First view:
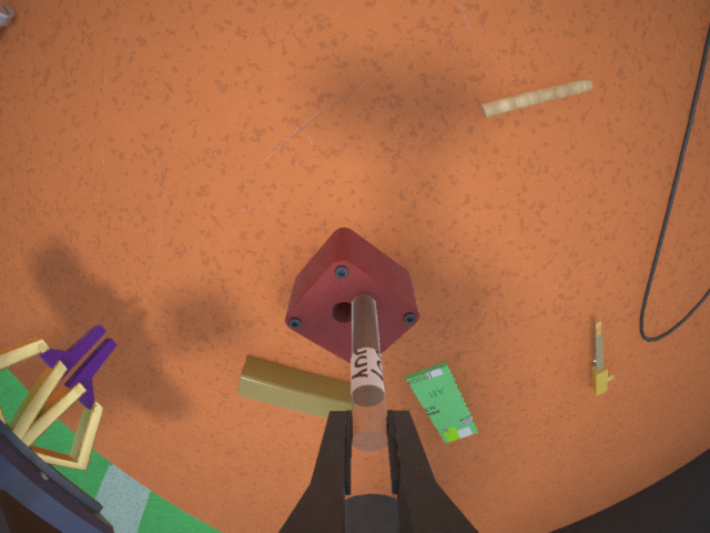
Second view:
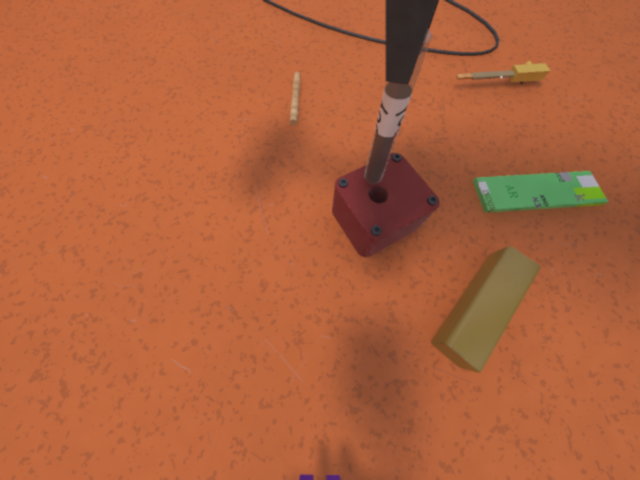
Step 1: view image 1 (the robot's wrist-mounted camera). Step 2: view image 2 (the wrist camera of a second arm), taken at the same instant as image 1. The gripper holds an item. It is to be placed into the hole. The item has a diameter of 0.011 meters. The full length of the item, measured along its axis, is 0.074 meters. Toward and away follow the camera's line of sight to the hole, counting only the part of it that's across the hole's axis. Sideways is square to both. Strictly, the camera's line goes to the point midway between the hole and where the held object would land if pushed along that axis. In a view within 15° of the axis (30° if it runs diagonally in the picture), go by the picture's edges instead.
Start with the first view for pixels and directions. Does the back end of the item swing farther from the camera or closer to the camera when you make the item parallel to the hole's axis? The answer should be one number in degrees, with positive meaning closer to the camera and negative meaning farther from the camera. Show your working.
If it were straight, the item would be seen about 36° from end-on
It's seen about 34° from end-on
Its back end leans 36 - 34 = 2° closer to the camera, so its tip points farther from the camera
Answer: -2

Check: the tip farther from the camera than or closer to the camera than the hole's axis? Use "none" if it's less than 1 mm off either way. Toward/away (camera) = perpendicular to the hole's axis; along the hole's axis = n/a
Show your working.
The first view: tip at (363, 303), hole at (344, 312)
The second view: tip at (372, 177), hole at (378, 194)
Let g be the gap along the axis, d the offset away from the first view's camera, and s the offset to the right in the first view
s ≈ 8.8 mm
In the first view it looks -4.5 mm out along the axis: 0.61 g + 0.79 d - 0.03 s = -4.5
In the second view it looks -7.4 mm across the axis (right is positive): 1.0 d - 0.05 s = -7.4
Solving: g = 2.1 mm, d = -7.0 mm
Answer: closer

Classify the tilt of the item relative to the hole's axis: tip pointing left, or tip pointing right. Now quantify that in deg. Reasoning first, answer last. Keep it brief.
Tip at (363, 303)
50 mm back along its center line: (367, 384)
If it were straight, that would be at (366, 387)
The difference has a component of 1.1 px right
At about 2.92 px/mm, that's 1.1 / 2.92 = 0.4 mm
Its back end leans asin(0.4 / 50) = 0° that way
Answer: 0°
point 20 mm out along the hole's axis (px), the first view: (343, 341)
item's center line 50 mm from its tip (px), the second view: (394, 103)
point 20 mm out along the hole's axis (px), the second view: (387, 174)
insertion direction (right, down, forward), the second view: [-0.01, 0.36, 0.93]
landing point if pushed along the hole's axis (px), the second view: (372, 179)
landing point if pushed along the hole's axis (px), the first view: (363, 300)
